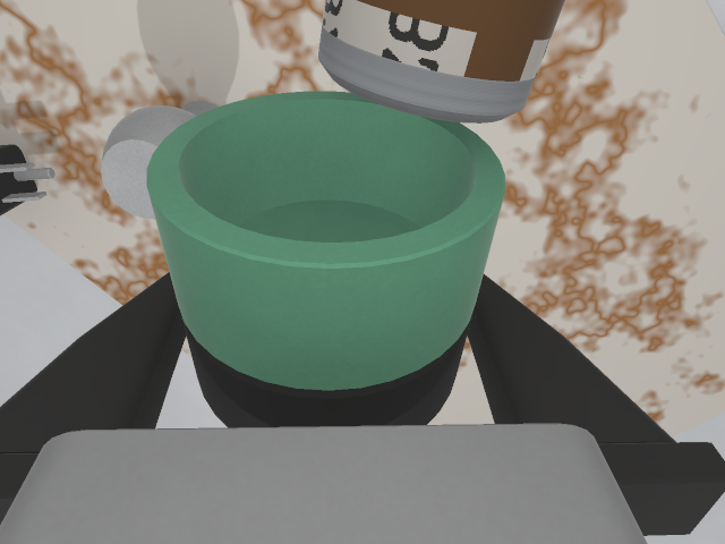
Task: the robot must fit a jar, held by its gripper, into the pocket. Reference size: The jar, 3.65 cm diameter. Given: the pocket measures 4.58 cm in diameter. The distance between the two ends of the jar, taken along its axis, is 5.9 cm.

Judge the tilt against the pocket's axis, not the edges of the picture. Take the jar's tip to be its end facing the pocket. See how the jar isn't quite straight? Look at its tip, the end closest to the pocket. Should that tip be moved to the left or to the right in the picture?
Right
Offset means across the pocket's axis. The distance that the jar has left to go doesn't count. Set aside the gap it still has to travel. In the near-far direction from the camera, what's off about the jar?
It's too far from the camera.
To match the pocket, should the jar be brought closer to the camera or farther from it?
Closer
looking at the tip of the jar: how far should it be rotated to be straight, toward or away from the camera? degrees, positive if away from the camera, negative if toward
+5°
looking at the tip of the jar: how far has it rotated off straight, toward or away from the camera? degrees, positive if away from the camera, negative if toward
-5°
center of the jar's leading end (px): [419, 87]
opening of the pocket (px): [330, 155]
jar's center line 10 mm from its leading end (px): [434, 26]
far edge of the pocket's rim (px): [342, 99]
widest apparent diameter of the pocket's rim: 297 px
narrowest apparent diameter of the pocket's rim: 142 px
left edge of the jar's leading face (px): [328, 68]
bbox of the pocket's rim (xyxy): [179, 99, 475, 241]
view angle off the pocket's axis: 63°
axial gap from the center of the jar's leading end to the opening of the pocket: 0.005 m
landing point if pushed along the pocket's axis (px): [415, 117]
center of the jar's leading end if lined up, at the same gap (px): [330, 122]
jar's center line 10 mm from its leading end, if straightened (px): [426, 26]
